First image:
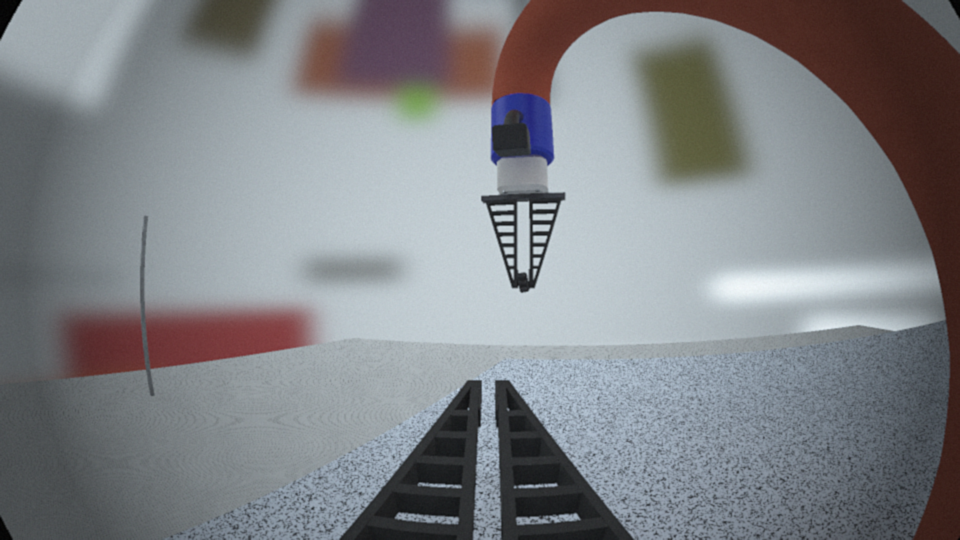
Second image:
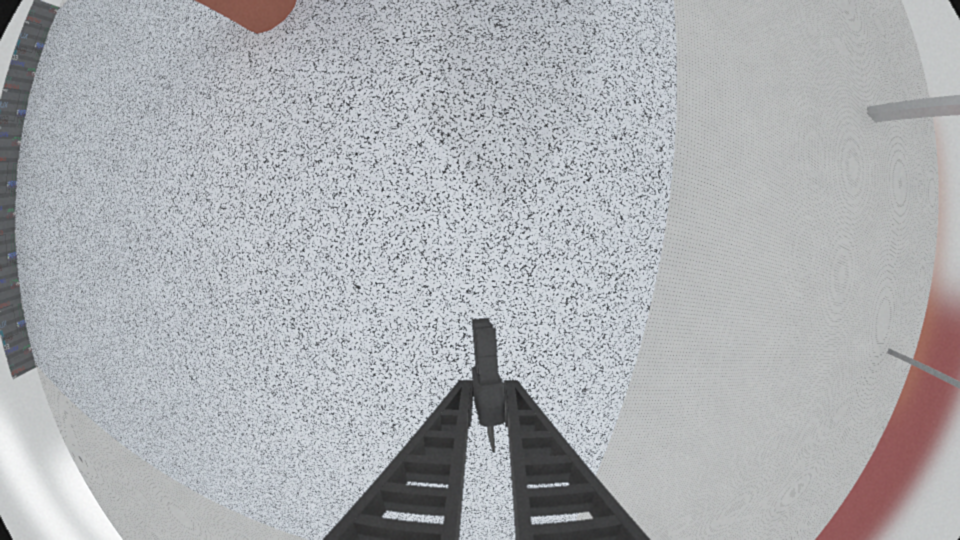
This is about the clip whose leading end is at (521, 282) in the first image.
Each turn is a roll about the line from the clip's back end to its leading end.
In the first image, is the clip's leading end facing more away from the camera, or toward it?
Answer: Toward
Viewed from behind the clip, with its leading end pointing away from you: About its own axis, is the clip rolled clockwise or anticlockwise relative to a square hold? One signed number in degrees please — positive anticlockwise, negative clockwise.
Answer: -9
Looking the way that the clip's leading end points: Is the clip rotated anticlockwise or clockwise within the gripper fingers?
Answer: Clockwise
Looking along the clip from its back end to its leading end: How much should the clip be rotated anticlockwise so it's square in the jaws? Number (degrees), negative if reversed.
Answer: 9
